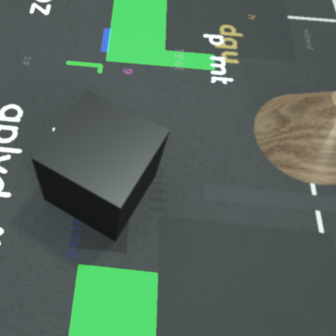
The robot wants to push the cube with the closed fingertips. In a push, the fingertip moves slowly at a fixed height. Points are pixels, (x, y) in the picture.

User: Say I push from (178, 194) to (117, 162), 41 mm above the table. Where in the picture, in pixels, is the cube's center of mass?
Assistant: (101, 168)

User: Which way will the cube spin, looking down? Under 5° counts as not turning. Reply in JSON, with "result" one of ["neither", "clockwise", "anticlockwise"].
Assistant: {"result": "neither"}
